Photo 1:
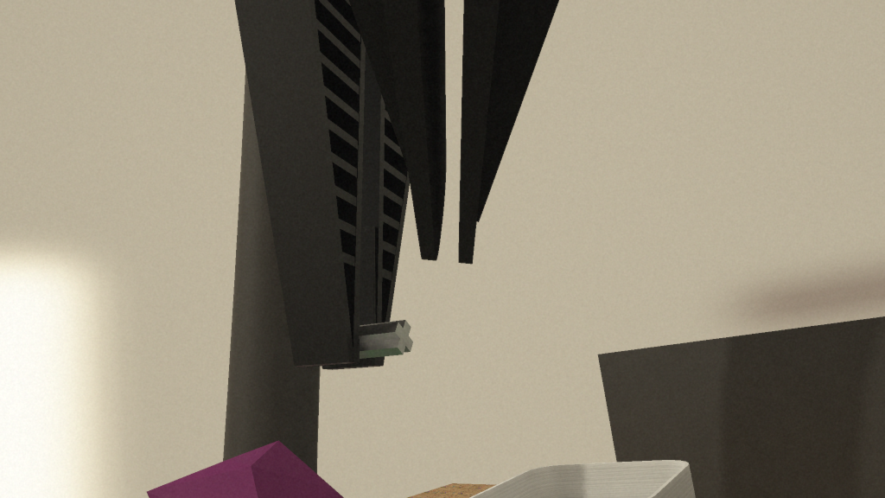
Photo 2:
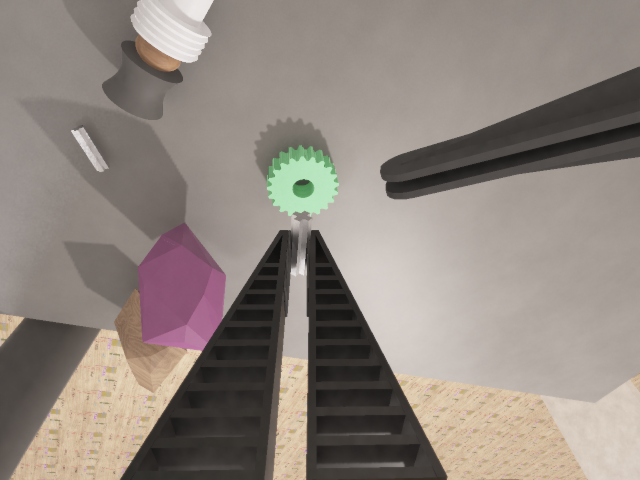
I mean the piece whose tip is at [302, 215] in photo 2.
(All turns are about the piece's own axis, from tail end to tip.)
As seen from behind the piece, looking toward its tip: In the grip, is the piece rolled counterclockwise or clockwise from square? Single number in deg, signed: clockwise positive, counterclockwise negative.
-31

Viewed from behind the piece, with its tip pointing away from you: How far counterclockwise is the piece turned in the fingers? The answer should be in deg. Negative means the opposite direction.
31
